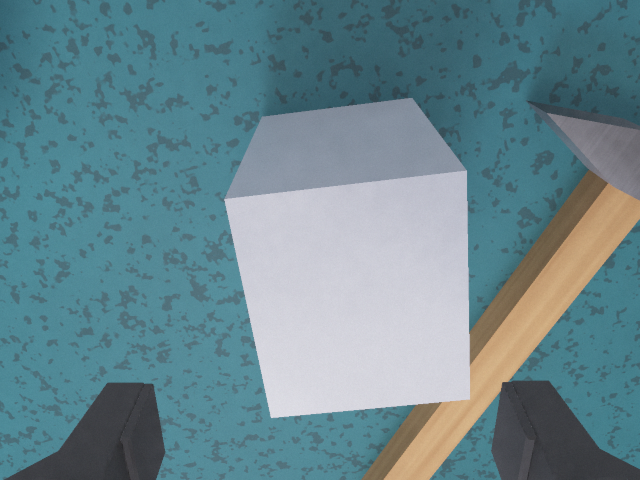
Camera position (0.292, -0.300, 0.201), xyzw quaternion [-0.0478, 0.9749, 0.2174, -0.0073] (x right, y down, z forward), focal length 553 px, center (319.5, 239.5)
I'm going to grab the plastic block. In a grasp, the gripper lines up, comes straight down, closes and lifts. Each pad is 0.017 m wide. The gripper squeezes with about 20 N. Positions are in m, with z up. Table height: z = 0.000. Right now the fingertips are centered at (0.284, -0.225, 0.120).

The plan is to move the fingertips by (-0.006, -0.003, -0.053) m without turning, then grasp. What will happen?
It's held firmly, and lifts cleanly.

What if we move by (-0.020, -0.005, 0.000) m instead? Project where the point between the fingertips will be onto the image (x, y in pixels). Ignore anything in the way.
(438, 406)

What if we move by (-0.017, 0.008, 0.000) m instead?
(407, 454)

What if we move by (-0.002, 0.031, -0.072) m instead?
(323, 335)

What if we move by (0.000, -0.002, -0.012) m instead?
(328, 366)

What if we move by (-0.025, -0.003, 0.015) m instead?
(482, 476)

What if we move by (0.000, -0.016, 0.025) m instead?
(340, 461)
